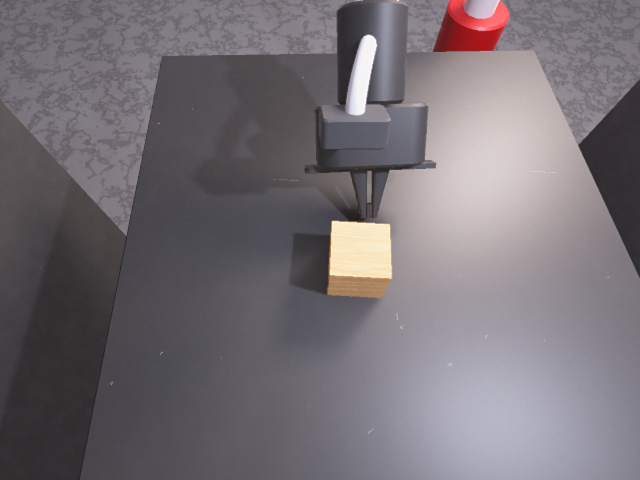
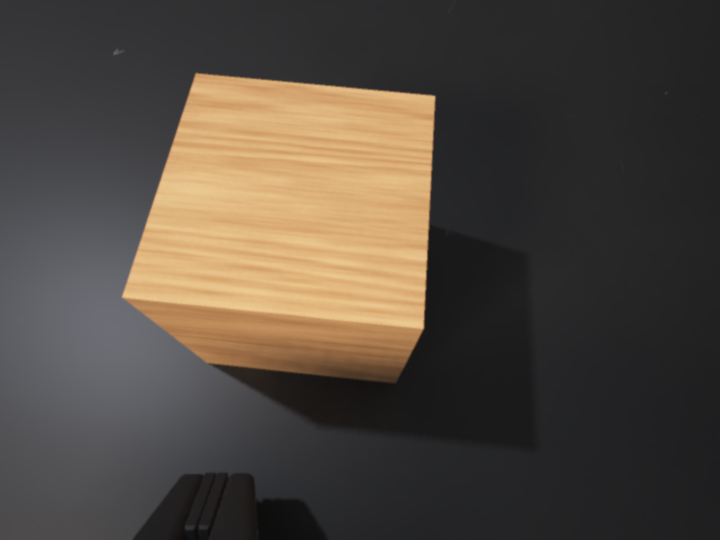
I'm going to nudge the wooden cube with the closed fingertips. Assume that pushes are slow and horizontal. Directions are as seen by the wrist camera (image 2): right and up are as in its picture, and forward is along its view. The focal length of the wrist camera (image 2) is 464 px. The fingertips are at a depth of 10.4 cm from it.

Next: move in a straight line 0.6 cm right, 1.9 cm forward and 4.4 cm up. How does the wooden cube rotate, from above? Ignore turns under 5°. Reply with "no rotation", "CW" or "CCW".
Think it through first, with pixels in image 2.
The push goes from (218, 483) to (263, 284).
In image 2, it goes mostly up.
The center of mass is at (307, 245). Projected to the push's height, it's at (310, 264).
The push's line passes left of the center of mass.
Pushing up, left of the center of mass, turns it clockwise.
Answer: CW

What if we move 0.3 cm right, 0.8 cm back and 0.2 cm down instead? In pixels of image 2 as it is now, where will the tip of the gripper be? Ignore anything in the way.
(219, 508)

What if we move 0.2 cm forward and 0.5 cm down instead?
(221, 498)

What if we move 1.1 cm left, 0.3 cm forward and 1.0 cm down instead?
(174, 519)
